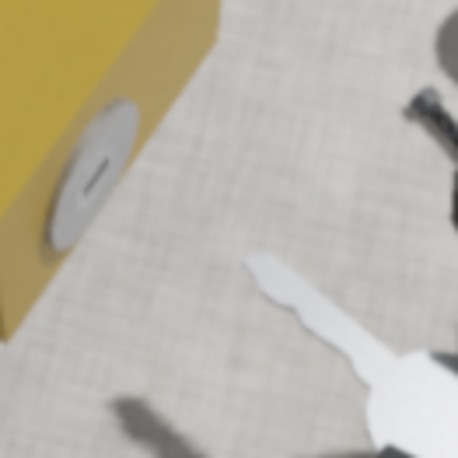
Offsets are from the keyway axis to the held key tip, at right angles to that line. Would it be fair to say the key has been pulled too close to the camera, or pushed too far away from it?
pushed

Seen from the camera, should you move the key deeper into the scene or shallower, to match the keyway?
Shallower

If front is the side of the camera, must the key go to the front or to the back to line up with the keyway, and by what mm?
To the front, 13.0 mm.

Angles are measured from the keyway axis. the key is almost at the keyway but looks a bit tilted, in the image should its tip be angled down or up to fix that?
its tip should be angled down.

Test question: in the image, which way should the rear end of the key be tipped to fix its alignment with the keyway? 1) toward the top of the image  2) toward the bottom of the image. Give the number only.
1

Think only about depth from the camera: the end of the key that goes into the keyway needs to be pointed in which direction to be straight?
Toward the camera

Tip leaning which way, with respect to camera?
Away from the camera.
